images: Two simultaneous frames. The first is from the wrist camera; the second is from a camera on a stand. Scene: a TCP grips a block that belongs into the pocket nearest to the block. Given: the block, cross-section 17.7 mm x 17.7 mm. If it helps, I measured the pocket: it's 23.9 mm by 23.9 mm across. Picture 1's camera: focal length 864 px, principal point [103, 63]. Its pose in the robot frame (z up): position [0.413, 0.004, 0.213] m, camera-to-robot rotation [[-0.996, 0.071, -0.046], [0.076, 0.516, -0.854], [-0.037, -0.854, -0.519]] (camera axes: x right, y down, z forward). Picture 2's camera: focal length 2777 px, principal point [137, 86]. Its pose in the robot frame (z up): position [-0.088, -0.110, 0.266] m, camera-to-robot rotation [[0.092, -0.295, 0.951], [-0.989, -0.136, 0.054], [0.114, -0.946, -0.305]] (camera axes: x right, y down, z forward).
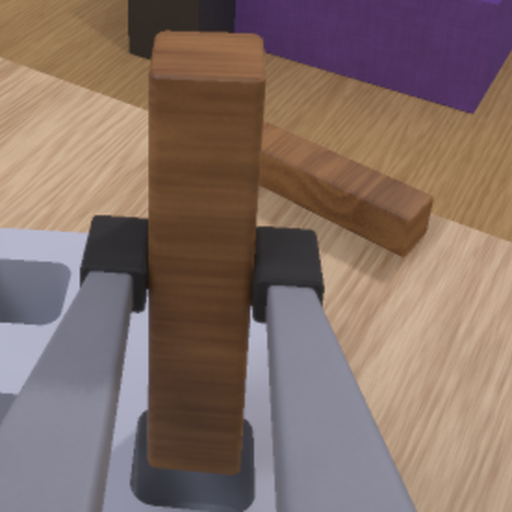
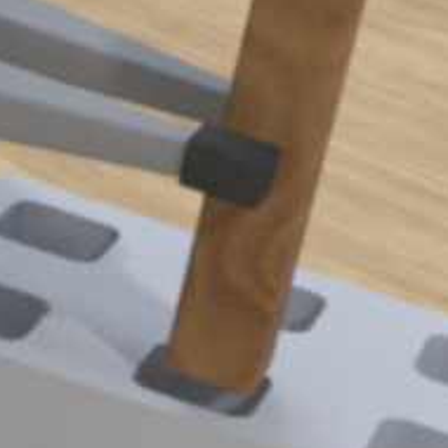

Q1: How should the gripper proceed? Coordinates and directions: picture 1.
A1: It's lined up and straight, so guide it straight in.
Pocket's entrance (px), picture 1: [193, 456]
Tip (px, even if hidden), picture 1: [195, 435]
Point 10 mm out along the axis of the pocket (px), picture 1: [194, 419]
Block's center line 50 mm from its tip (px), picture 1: [202, 229]
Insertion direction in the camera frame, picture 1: [0.02, 0.90, 0.43]
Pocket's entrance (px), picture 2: [202, 379]
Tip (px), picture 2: [216, 366]
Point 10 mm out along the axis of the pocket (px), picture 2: [214, 331]
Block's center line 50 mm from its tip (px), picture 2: [278, 122]
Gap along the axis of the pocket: 3 mm
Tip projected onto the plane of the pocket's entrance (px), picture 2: [212, 383]
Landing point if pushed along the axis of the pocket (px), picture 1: [194, 448]
